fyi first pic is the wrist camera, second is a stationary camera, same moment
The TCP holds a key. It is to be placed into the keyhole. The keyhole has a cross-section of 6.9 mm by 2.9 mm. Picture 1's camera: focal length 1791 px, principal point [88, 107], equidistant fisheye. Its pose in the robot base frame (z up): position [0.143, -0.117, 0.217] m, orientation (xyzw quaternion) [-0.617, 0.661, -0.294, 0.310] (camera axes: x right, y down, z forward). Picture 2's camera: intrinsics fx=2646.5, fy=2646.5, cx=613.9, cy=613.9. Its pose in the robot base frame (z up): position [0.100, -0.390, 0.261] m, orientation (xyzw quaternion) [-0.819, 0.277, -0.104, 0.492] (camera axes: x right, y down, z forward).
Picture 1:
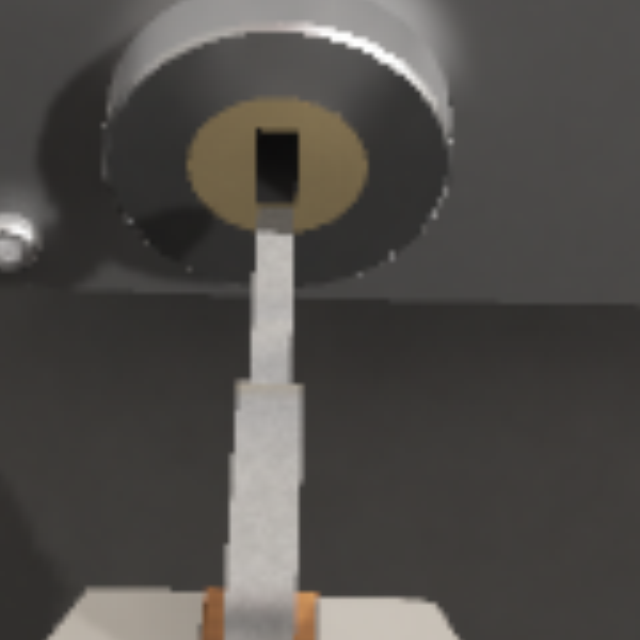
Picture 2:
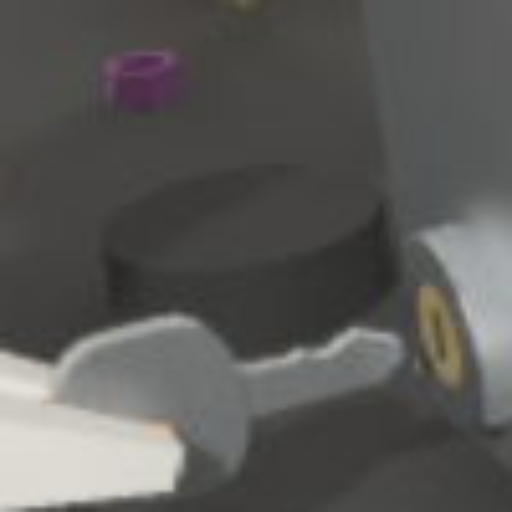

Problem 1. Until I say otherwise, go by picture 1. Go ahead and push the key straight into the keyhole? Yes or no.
Yes. It's lined up and straight, so guide it straight in.
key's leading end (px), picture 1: [275, 217]
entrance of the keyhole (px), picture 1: [277, 167]
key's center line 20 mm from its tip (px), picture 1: [267, 448]
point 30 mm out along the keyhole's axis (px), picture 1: [264, 514]
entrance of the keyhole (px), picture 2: [439, 335]
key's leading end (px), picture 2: [399, 345]
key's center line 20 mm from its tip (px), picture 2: [239, 390]
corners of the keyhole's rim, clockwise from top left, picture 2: [430, 304], [440, 312], [448, 365], [438, 357]
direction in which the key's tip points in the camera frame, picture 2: [0.90, -0.29, 0.33]
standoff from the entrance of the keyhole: 5.2 mm
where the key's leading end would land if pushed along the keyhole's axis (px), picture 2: [439, 334]
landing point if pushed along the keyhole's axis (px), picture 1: [277, 166]
